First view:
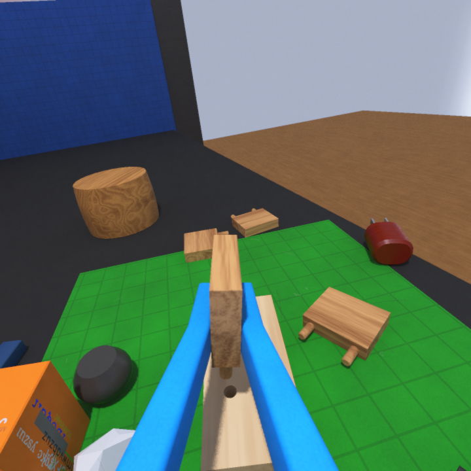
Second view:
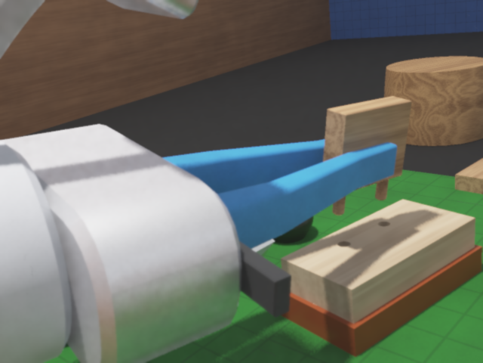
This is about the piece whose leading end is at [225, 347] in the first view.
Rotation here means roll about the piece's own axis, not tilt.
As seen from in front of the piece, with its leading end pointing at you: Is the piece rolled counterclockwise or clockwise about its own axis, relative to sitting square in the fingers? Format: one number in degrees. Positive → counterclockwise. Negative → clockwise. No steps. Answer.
0
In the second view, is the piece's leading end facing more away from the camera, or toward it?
Away
